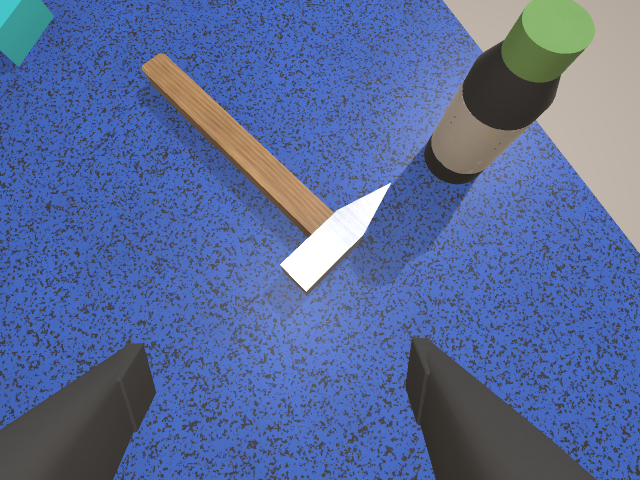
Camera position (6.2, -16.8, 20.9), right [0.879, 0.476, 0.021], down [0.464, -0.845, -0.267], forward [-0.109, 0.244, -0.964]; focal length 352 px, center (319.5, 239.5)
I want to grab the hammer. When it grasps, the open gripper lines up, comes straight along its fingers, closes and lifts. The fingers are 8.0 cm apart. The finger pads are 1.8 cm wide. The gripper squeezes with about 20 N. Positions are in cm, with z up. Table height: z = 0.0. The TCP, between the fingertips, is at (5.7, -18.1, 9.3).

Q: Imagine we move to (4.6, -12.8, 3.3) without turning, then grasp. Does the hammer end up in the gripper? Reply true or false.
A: false
